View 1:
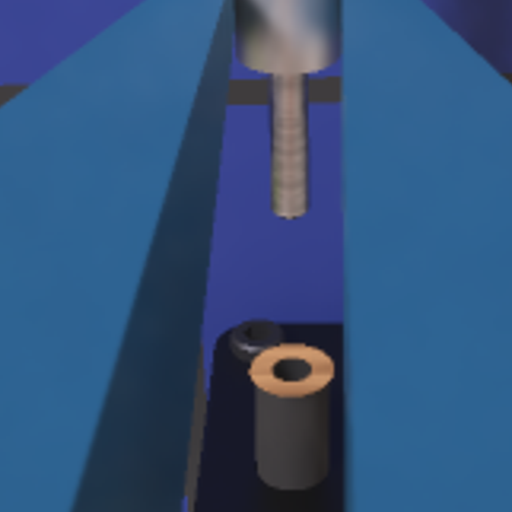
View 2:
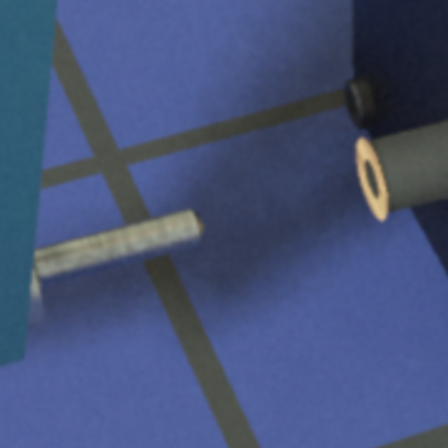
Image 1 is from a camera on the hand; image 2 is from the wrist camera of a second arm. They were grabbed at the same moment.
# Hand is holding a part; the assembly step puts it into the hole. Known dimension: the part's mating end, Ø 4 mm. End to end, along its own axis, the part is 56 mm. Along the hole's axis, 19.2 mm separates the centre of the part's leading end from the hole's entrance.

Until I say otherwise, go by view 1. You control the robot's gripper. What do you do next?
It's lined up and straight, so guide it straight in.
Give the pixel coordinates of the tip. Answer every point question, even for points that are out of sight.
(290, 212)
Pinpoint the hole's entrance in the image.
(291, 369)
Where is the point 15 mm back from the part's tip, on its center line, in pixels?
(288, 79)
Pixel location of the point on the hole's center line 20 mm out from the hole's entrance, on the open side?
(290, 205)
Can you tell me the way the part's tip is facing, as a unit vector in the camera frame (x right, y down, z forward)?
[0.00, 0.94, 0.34]
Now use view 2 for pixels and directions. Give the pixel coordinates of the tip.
(200, 224)
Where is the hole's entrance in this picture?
(372, 179)
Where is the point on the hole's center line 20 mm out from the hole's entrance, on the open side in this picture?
(193, 226)
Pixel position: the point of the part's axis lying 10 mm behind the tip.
(106, 249)
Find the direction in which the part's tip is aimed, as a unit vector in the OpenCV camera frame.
[0.92, -0.28, 0.27]
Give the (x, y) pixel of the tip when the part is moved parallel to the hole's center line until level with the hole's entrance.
(372, 179)
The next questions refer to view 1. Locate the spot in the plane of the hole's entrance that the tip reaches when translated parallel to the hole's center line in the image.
(291, 369)
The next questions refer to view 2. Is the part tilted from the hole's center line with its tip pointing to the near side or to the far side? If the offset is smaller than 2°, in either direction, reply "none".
none
